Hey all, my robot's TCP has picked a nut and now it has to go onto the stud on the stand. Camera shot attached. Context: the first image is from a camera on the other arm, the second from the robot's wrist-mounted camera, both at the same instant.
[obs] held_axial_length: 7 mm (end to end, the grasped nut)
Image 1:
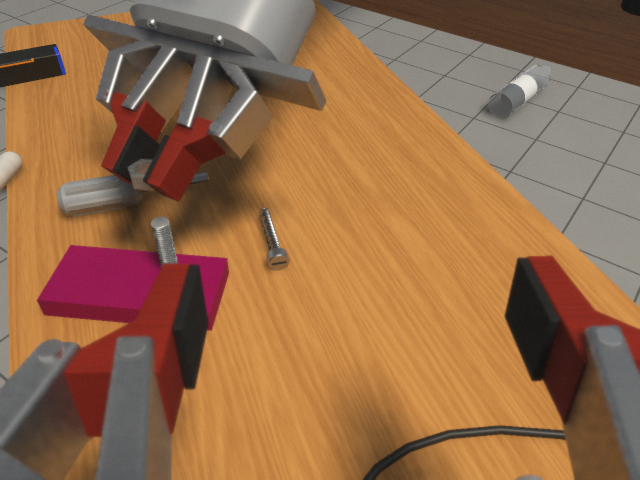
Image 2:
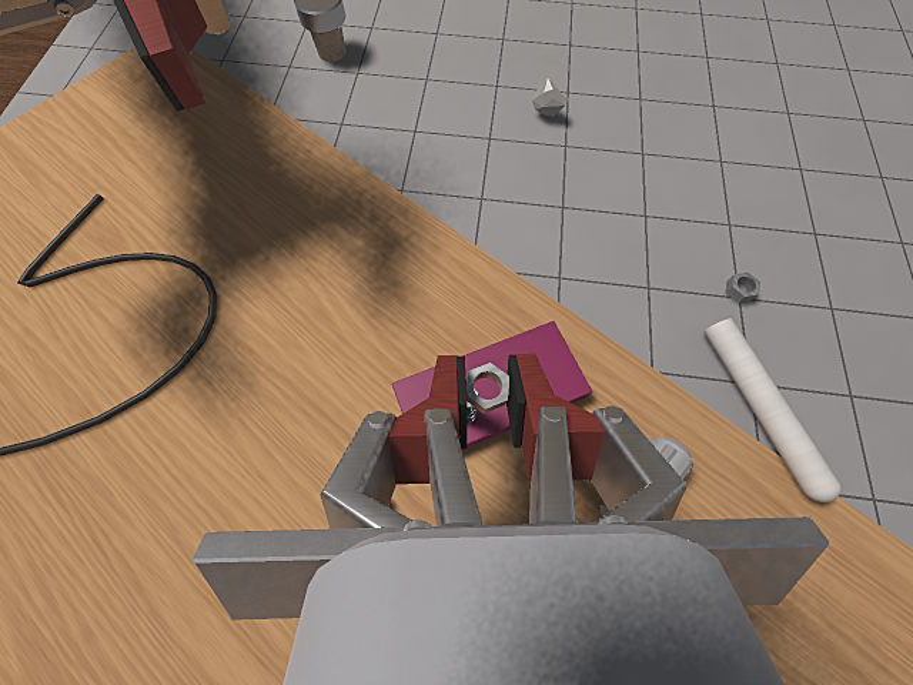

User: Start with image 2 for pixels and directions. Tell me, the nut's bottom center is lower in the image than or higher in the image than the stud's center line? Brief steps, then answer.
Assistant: Bottom at [486, 391], stud at [468, 396]
Gap along the axis ≈ 18.8 mm
Pushed straight on, it lands at [482, 405]
Its miss has a component of 8.6 px down in the image
Scale that way ≈ 2.72 px/mm
Offset = 8.6 / 2.72 = 3.2 mm
Answer: Lower
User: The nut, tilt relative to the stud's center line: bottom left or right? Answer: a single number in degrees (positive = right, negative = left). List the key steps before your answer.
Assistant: Bottom at [486, 391]
10 mm back along its center line: [488, 382]
If it were straight, that would be at [488, 382]
The difference has a component of 0.7 px right
At about 3.37 px/mm, that's 0.7 / 3.37 = 0.2 mm
Its rear end leans asin(0.2 / 10) = 1° that way, so its bottom points left
Answer: -1
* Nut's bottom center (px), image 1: [147, 181]
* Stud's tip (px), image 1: [159, 221]
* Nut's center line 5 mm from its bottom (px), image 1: [145, 171]
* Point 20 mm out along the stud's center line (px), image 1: [151, 186]
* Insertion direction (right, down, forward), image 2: [0.00, 0.38, 0.93]
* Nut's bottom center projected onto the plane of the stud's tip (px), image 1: [155, 214]
